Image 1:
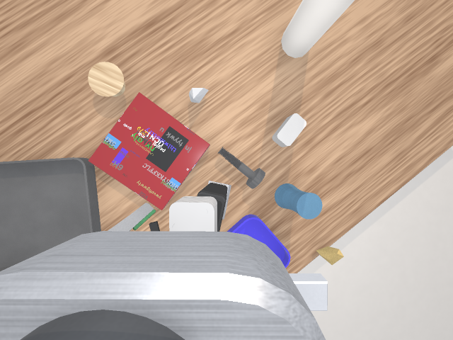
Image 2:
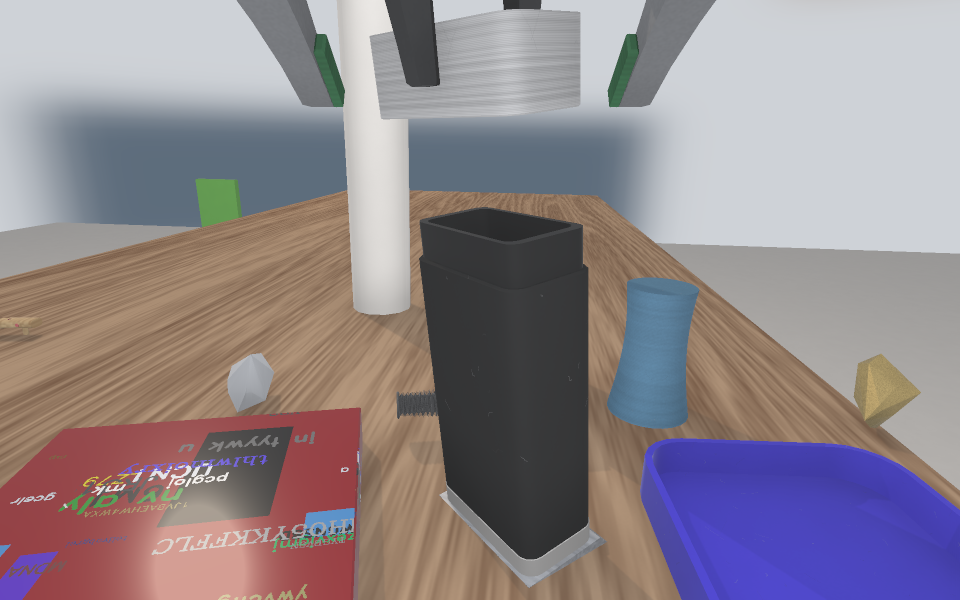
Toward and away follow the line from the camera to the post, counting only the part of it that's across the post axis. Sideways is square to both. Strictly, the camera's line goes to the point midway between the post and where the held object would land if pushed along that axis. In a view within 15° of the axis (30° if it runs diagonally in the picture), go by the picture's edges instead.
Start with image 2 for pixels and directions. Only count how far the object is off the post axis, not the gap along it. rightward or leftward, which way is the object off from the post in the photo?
leftward

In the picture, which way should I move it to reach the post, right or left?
right

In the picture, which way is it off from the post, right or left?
left

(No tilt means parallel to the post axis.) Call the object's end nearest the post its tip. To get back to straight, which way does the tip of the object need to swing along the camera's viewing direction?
Toward the camera

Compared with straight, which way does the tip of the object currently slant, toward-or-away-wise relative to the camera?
Away from the camera
